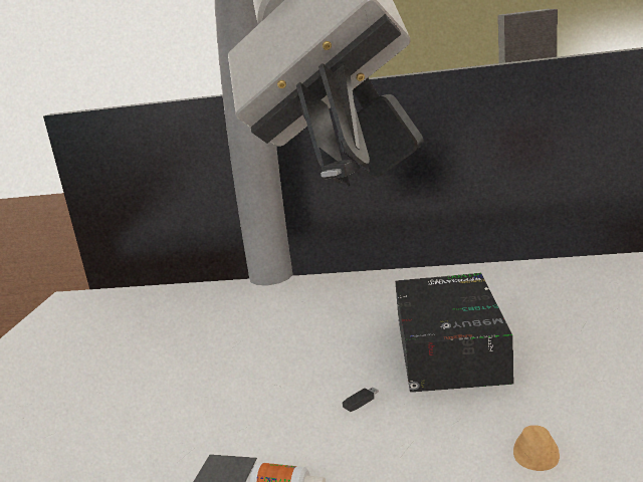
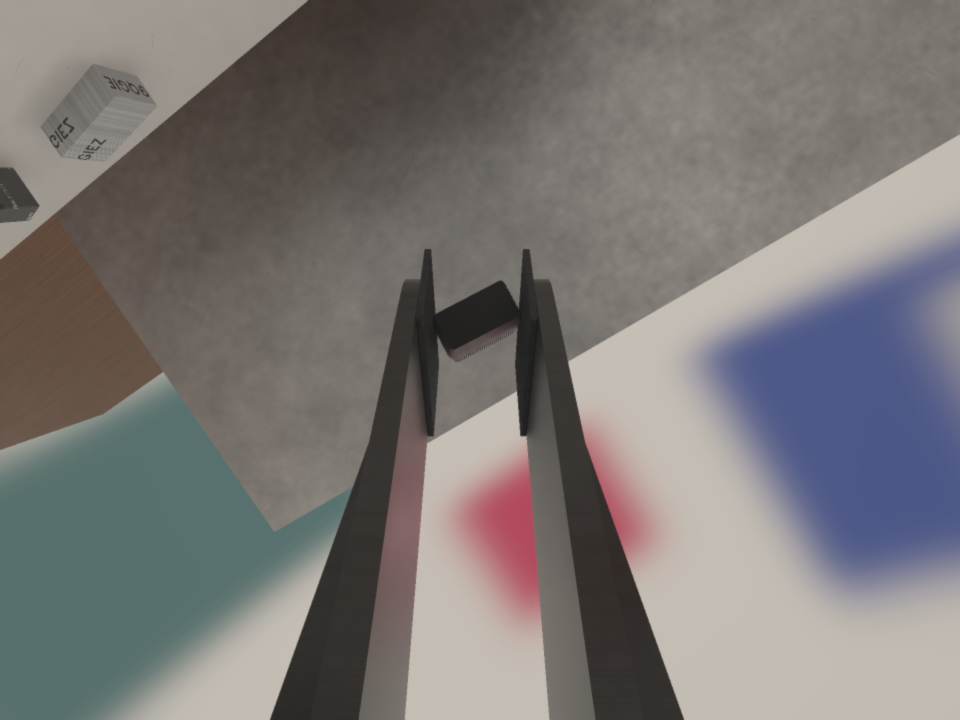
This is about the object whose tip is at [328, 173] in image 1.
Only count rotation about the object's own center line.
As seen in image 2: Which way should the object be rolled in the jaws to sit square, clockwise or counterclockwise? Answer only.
Clockwise

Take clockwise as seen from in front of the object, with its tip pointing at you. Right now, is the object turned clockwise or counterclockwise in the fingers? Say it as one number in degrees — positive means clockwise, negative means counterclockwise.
28

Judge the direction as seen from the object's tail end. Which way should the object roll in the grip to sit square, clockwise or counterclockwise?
Clockwise

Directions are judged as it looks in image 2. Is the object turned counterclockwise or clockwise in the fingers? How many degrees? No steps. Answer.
Counterclockwise, 28°
